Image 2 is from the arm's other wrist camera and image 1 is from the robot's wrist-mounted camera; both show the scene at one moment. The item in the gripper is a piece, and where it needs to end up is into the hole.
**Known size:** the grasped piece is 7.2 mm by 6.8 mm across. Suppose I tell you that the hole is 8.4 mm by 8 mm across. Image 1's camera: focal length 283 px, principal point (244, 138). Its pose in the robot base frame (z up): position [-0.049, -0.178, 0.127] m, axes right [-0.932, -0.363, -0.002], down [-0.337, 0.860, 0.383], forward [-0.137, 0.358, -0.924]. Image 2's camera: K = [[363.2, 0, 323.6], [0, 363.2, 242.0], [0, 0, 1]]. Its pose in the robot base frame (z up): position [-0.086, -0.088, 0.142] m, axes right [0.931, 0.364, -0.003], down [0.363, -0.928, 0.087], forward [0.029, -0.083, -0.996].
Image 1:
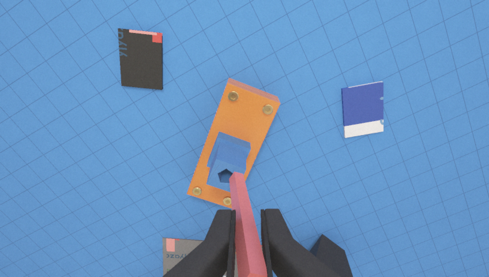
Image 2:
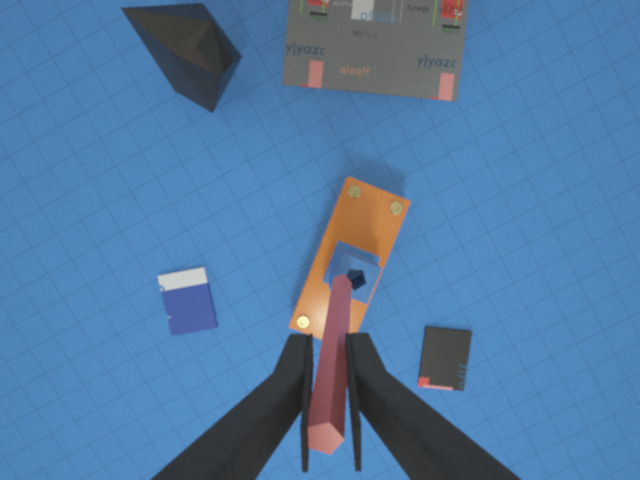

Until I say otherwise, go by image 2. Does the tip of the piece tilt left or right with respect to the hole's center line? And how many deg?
right, 5°

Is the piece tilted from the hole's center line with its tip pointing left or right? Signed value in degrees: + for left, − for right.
-5

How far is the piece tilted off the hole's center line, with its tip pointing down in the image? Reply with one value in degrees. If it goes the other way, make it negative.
-11

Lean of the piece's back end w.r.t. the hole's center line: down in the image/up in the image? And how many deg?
down, 11°

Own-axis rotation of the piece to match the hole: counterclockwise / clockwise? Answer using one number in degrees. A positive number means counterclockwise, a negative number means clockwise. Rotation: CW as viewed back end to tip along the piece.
-23

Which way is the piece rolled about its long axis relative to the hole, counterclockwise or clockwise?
counterclockwise

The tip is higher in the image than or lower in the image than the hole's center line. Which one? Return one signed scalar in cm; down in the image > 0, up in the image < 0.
0.09

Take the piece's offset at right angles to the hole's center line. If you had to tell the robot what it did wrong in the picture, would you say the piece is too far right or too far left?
I'd say it's too far left.

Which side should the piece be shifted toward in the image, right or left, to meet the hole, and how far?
Right, 5.5 mm
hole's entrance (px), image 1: (226, 176)
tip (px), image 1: (236, 178)
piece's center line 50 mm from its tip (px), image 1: (246, 232)
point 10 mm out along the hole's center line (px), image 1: (224, 187)
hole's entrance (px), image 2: (355, 279)
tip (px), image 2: (341, 282)
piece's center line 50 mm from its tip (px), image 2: (332, 361)
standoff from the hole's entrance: 0.30 cm
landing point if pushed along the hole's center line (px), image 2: (341, 281)
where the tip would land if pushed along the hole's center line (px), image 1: (237, 175)

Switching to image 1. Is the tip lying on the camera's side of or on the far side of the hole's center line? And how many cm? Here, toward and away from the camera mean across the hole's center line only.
camera's side, 0.14 cm

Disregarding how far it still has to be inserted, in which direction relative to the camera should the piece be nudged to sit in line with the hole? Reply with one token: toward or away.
away
